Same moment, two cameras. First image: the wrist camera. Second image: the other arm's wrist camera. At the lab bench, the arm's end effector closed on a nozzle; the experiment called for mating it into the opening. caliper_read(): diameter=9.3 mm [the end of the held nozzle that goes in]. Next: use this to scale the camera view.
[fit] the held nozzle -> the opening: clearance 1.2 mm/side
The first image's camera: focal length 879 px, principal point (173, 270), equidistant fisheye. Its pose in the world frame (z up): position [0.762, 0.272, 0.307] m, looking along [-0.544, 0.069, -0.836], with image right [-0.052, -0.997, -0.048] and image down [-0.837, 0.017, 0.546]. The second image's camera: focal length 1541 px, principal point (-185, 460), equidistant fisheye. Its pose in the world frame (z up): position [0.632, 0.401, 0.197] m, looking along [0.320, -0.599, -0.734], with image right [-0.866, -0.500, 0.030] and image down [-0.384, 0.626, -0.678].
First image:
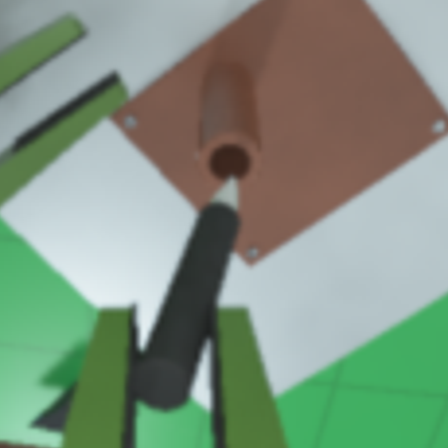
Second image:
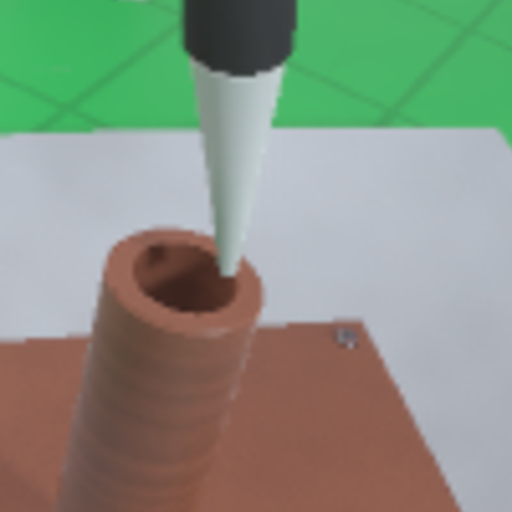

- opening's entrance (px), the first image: (229, 163)
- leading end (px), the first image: (232, 180)
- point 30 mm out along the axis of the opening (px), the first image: (230, 218)
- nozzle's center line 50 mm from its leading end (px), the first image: (206, 257)
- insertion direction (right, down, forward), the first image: [0.05, -0.55, 0.84]
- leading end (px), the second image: (228, 270)
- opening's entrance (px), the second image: (185, 277)
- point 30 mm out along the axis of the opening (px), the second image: (241, 39)
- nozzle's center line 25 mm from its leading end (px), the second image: (236, 79)
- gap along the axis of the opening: 2.4 mm
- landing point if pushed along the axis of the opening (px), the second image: (223, 287)
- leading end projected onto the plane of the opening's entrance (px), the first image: (232, 176)
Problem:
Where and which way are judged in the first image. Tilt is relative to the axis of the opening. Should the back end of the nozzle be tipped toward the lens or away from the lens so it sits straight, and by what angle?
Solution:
Away from the lens, 7.7°
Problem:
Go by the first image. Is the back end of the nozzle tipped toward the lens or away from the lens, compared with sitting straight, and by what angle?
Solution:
Toward the lens, 7.7°
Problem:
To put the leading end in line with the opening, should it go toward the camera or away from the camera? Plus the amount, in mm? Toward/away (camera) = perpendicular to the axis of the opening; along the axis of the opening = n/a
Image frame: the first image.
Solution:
toward, 4.2 mm
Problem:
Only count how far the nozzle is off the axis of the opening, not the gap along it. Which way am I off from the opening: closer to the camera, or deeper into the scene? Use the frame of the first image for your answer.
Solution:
Deeper into the scene.
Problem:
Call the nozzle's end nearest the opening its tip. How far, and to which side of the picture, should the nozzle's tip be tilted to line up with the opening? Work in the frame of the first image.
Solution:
7.1° to the left
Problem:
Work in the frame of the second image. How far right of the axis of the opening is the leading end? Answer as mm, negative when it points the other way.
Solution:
4.3
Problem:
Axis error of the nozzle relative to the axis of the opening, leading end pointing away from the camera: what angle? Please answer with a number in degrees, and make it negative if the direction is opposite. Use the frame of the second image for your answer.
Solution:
5.7
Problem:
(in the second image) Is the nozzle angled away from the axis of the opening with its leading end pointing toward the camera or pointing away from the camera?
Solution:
away
